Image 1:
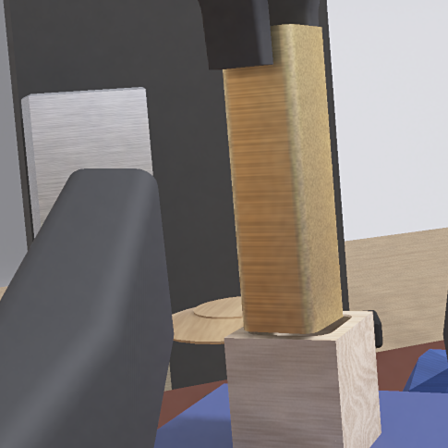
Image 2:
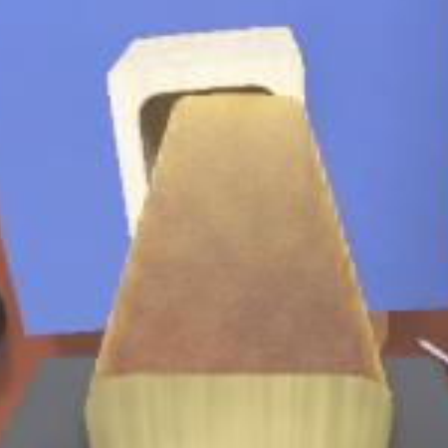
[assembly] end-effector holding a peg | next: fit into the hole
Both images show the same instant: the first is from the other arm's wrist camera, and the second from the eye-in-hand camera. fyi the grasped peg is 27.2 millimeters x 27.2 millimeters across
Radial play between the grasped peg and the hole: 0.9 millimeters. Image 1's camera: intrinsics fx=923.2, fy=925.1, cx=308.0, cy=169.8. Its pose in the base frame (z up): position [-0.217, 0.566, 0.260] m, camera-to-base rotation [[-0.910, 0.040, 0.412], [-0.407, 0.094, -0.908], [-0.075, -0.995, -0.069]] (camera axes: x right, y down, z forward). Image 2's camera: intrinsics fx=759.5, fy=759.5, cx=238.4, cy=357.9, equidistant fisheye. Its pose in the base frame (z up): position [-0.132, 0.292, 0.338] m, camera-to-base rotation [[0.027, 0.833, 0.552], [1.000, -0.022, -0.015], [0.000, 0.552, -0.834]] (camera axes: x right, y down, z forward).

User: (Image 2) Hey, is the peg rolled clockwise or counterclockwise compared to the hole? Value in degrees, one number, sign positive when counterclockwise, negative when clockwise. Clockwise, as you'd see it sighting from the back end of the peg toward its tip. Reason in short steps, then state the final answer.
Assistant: Across its tip, its midline runs from (173, 158) to (304, 158)
Matched to the hole, that would run from (173, 163) to (304, 153)
So it's rolled about 4° clockwise
So: -4
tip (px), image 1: (294, 322)
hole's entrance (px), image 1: (300, 324)
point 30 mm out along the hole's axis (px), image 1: (294, 237)
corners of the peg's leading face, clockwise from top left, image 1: (238, 331), (277, 312), (347, 314), (313, 334)
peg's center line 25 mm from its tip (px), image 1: (288, 249)
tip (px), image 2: (238, 158)
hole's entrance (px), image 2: (212, 156)
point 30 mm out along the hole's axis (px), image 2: (207, 211)
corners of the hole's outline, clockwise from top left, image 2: (135, 96), (277, 84), (285, 215), (152, 225)
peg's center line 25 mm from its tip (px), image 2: (238, 202)
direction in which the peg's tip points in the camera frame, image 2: [0.00, -0.55, 0.83]
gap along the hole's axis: 1.9 mm
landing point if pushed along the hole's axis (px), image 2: (238, 155)
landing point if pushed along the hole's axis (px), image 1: (294, 328)
